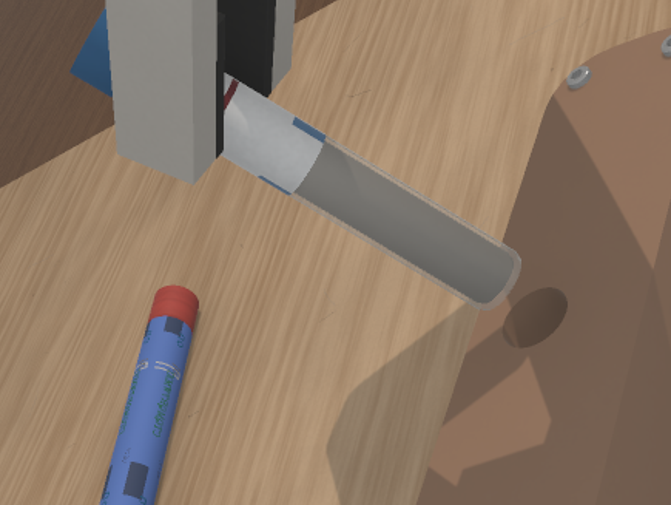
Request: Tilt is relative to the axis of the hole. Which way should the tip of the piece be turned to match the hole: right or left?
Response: Left
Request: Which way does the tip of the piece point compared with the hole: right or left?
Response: Right
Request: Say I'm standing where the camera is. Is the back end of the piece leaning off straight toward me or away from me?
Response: Away
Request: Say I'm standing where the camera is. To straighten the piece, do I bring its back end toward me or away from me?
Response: Toward
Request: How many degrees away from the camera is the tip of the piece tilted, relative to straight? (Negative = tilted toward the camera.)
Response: -15°
